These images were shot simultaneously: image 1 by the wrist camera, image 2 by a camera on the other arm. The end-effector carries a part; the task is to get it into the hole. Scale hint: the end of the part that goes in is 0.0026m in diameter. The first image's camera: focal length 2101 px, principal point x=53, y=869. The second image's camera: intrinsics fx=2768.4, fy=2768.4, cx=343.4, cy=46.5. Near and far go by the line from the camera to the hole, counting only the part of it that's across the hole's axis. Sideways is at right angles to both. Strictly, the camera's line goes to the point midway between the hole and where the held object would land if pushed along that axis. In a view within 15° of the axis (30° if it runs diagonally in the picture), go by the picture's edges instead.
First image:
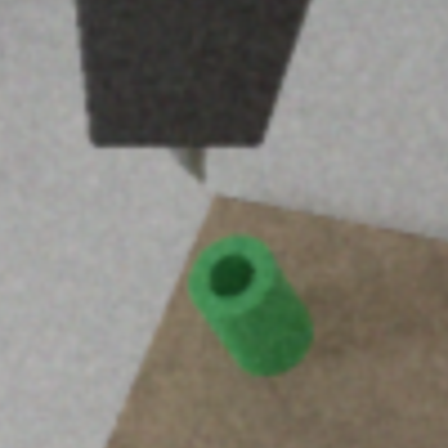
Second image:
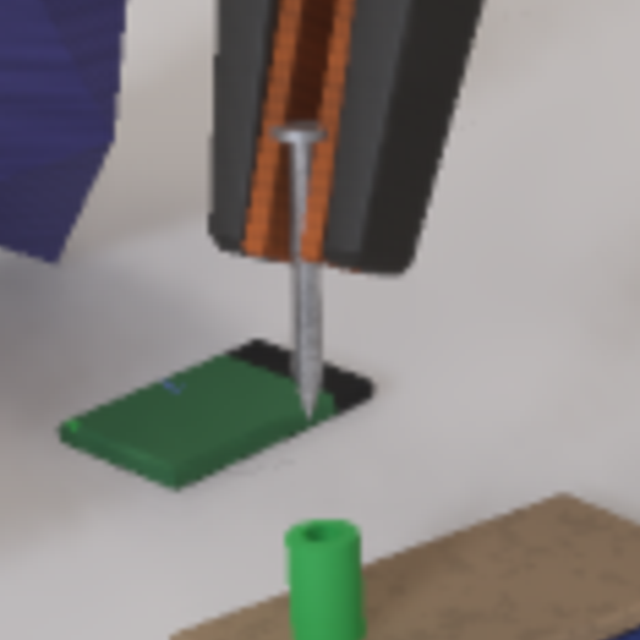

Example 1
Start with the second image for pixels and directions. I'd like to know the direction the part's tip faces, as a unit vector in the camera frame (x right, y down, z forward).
[0.02, 0.99, 0.12]
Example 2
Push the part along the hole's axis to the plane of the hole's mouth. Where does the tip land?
x=316, y=525
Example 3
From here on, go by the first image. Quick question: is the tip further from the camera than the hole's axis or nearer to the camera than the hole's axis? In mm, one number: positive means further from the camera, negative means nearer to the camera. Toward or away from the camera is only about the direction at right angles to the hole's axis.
+0.6
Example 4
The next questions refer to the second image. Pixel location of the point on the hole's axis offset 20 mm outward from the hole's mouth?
x=308, y=323
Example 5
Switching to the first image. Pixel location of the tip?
x=202, y=181
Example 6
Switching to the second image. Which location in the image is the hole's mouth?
x=322, y=533
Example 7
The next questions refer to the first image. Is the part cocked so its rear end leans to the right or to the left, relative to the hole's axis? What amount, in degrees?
right, 6°
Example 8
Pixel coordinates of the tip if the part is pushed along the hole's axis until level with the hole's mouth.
x=249, y=254
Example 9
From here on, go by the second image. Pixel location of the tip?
x=309, y=417
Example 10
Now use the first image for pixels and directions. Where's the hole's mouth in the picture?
x=230, y=276
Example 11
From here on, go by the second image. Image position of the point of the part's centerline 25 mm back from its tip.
x=303, y=142
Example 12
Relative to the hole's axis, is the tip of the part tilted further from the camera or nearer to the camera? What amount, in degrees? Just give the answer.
nearer, 6°
